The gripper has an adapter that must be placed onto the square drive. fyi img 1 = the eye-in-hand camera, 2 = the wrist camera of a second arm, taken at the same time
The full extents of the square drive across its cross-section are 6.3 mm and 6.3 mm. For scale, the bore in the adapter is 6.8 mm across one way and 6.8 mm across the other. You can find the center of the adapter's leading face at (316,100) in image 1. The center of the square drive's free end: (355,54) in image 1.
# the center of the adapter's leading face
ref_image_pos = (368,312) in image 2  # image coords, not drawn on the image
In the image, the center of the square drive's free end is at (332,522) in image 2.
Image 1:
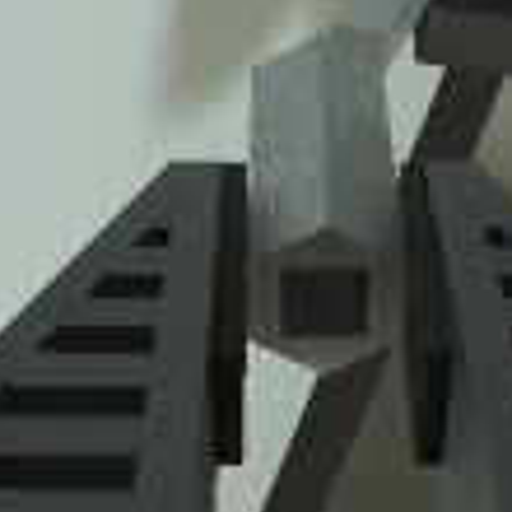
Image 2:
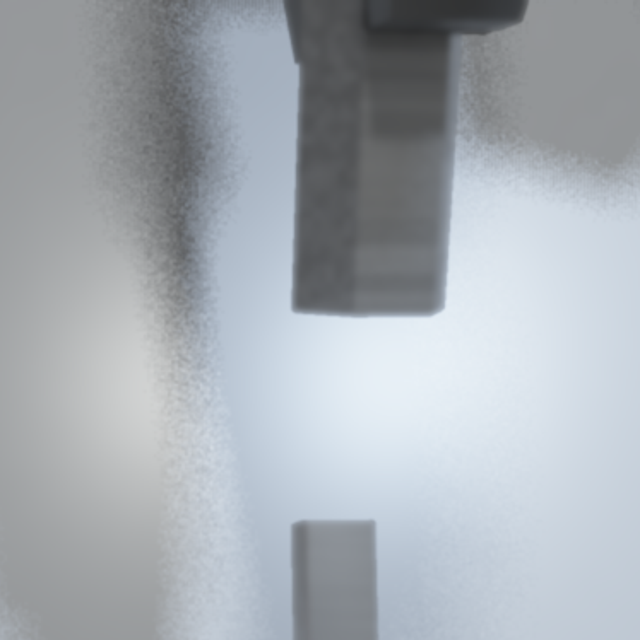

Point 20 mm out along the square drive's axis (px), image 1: (303,136)
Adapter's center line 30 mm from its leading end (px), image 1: (324,278)
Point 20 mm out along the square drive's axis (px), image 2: (327,300)
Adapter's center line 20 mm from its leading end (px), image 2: (380,76)
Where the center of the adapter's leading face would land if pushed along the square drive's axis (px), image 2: (373,521)
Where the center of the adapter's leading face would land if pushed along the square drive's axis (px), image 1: (364,26)

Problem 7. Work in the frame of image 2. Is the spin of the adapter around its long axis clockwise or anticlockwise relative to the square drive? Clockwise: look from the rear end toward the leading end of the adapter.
Anticlockwise

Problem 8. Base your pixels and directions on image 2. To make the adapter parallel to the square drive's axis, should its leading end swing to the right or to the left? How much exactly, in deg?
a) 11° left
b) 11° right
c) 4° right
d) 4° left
c

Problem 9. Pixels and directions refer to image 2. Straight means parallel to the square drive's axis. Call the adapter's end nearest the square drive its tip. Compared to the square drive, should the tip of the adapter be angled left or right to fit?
Right.

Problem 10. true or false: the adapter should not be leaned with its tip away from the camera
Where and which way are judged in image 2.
true

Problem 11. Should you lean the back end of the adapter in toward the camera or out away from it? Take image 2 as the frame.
away
